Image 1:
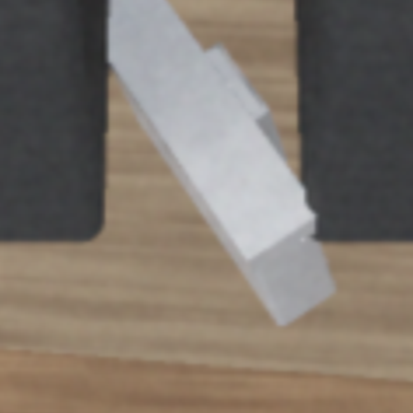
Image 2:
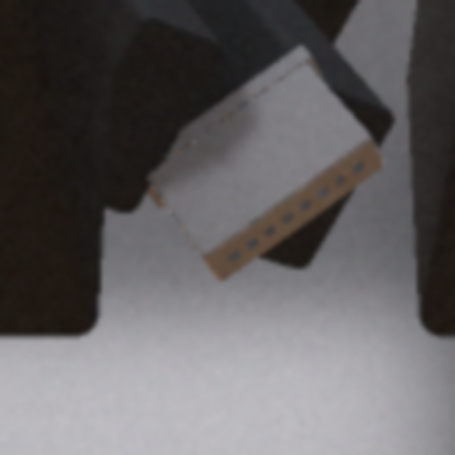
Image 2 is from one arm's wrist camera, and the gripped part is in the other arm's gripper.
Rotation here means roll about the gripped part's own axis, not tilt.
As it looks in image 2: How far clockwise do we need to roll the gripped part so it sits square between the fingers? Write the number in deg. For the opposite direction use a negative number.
-32

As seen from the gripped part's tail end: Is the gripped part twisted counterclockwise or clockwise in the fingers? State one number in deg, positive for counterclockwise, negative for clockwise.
32
